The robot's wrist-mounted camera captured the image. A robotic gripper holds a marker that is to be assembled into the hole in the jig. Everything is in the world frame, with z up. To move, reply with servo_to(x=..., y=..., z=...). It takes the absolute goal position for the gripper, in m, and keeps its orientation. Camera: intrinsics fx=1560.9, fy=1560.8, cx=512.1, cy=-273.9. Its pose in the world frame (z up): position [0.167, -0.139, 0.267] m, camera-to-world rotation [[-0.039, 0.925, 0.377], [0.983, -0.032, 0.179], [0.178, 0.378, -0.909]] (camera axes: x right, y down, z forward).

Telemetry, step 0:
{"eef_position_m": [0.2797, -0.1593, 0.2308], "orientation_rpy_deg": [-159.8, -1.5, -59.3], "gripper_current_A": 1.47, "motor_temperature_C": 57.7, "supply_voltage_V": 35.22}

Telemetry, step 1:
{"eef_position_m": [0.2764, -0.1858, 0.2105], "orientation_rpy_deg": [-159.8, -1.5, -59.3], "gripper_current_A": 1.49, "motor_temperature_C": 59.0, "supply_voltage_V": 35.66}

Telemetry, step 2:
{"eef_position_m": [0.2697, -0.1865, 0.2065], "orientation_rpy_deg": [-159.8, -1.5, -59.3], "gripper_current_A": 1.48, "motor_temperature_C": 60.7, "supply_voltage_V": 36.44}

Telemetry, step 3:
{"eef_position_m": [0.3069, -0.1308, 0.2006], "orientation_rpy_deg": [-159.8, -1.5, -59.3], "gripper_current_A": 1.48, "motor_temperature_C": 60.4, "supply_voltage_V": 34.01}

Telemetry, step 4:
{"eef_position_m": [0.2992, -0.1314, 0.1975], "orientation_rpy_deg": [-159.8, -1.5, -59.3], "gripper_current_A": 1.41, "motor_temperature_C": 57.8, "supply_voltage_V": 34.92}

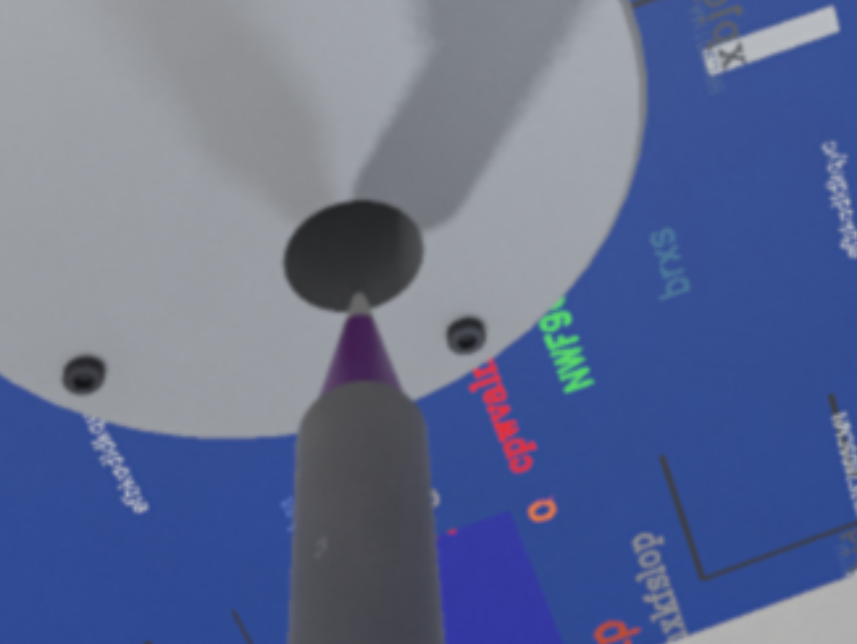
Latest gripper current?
1.41 A
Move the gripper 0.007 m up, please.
servo_to(x=0.2992, y=-0.1314, z=0.2045)
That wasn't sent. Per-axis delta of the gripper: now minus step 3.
[-0.0077, -0.0006, -0.0031]
